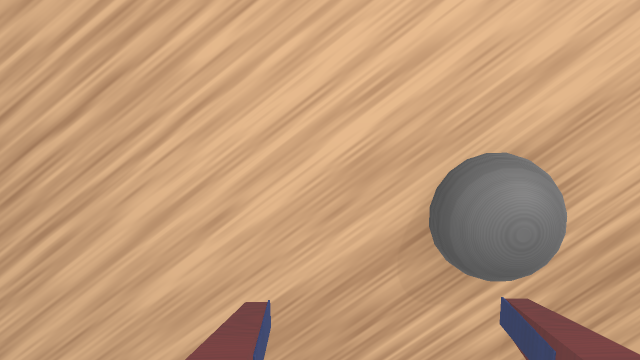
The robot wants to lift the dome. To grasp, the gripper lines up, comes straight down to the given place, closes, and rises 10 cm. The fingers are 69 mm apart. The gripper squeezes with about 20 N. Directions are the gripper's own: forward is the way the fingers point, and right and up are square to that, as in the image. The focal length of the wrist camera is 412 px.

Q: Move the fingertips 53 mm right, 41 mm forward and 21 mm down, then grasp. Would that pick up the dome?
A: No.

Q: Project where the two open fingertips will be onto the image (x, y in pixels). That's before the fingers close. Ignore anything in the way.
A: [413, 310] and [582, 308]
